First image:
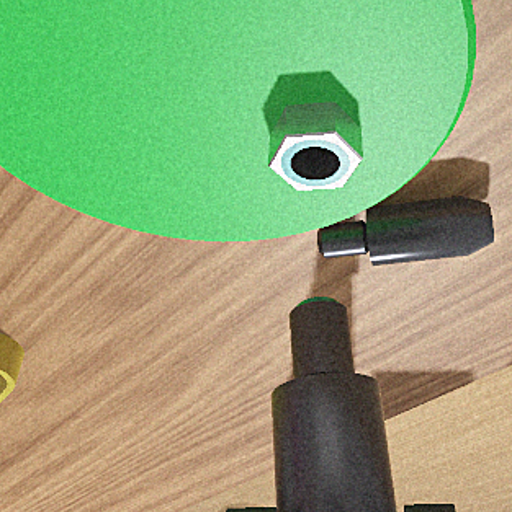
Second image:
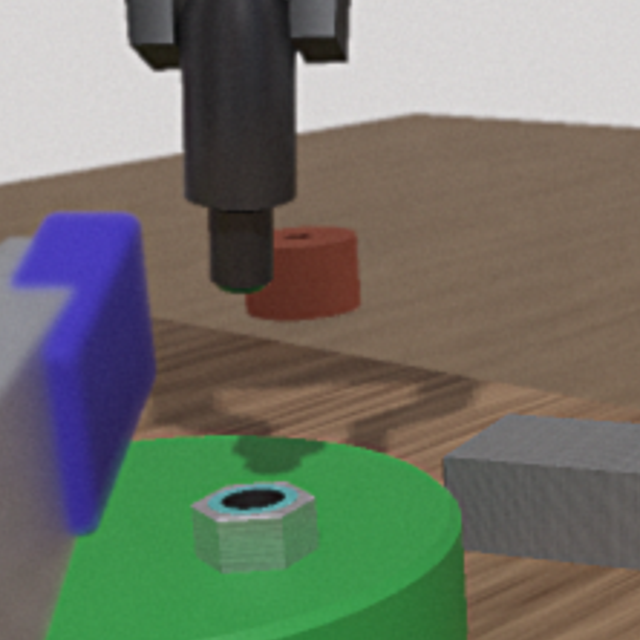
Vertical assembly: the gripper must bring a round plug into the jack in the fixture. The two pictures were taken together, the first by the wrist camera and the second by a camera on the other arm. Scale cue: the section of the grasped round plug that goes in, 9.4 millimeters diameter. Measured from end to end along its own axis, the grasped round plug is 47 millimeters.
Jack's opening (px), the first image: [315, 163]
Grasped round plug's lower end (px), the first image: [317, 305]
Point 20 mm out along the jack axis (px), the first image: [314, 248]
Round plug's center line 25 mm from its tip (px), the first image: [332, 468]
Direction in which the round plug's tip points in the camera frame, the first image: [-0.10, -0.82, 0.56]
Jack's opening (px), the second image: [253, 499]
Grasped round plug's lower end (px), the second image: [241, 287]
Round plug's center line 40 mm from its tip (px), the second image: [238, 16]
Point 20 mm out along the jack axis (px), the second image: [242, 370]
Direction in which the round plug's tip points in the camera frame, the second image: [-0.04, 0.95, 0.31]
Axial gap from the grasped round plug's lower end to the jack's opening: 0.0322 m
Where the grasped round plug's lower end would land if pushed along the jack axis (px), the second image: [258, 496]
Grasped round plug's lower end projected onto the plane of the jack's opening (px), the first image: [318, 158]
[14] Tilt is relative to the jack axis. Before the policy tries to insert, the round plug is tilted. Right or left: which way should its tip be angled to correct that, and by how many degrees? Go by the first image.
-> Right, 5 degrees
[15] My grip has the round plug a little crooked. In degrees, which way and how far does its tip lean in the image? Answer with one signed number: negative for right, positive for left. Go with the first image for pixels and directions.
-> 5°
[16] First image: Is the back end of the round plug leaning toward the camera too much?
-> No
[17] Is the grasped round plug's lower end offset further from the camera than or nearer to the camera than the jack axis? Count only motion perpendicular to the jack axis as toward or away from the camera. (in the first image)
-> Nearer
